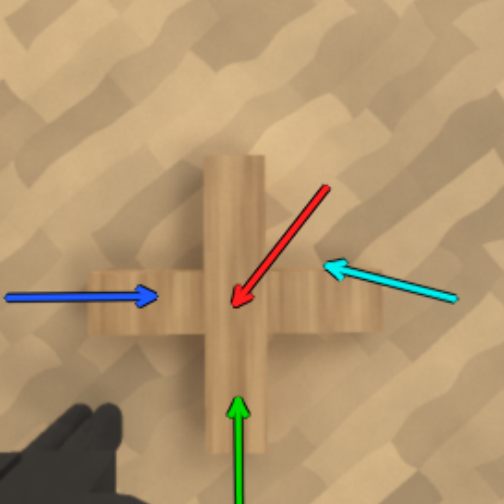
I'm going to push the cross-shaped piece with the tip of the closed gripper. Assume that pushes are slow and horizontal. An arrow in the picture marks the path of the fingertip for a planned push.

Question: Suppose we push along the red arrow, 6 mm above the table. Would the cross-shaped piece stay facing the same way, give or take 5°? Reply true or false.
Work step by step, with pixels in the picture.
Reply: The push goes from (326, 188) to (235, 303).
In the picture, it goes mostly down.
The center of mass is at (236, 300).
The push's line passes through the center of mass.
Pushing down, through the center of mass, slides it with almost no turn.
Answer: true
